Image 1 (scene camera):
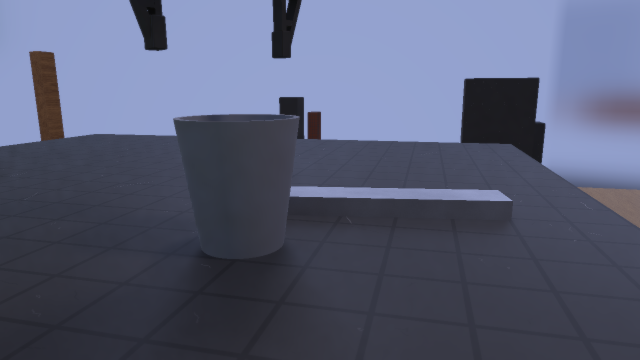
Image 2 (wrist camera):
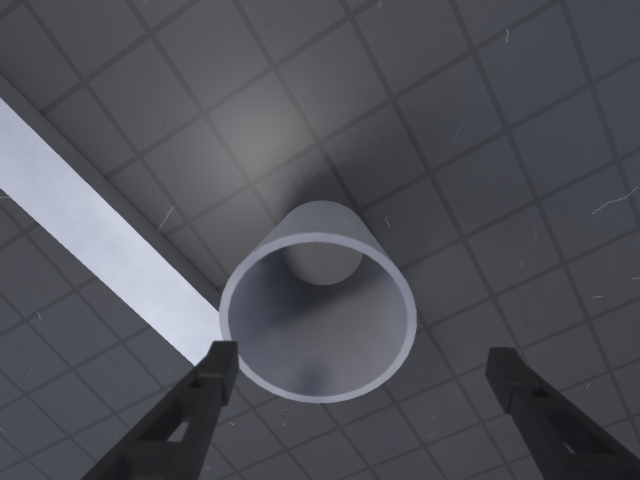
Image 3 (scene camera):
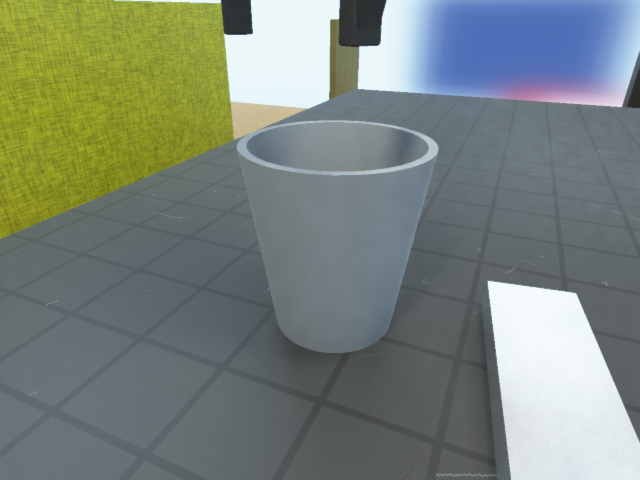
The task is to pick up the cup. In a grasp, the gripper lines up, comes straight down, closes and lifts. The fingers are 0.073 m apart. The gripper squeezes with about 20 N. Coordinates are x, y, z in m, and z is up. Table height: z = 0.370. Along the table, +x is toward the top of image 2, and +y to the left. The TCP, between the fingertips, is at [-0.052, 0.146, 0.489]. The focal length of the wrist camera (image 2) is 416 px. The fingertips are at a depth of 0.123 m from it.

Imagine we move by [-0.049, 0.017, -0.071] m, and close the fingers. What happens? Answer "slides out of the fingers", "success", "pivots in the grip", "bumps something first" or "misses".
slides out of the fingers

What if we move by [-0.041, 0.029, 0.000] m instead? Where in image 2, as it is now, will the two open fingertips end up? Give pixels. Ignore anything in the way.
[162, 456] and [381, 462]

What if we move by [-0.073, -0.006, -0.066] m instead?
[287, 394] and [431, 397]
